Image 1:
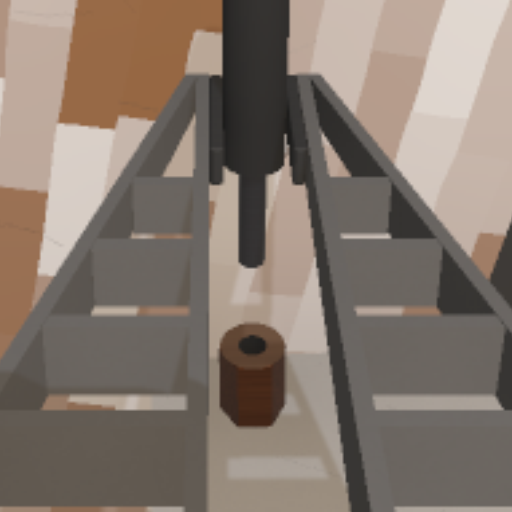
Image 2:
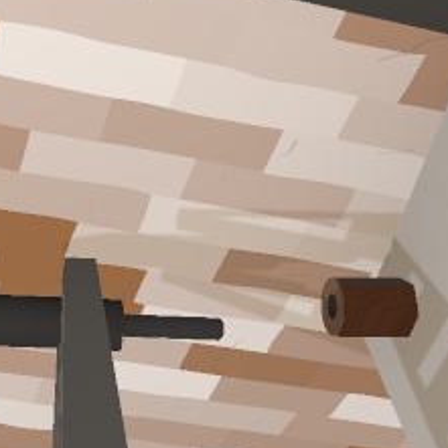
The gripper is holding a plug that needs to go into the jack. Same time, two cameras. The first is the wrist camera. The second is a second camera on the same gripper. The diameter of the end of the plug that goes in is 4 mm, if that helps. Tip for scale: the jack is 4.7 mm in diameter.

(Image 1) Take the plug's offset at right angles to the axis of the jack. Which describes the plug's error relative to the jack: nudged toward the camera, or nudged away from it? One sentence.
It's nudged toward the camera.
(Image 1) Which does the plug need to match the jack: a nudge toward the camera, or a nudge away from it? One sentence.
It needs a nudge away from the camera.
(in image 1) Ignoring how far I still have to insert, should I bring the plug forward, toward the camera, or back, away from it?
I should bring it back.
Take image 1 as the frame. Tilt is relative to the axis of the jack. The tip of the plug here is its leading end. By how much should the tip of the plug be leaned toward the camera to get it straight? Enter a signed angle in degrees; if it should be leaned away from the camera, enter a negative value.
-1.8°
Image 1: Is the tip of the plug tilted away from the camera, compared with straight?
No
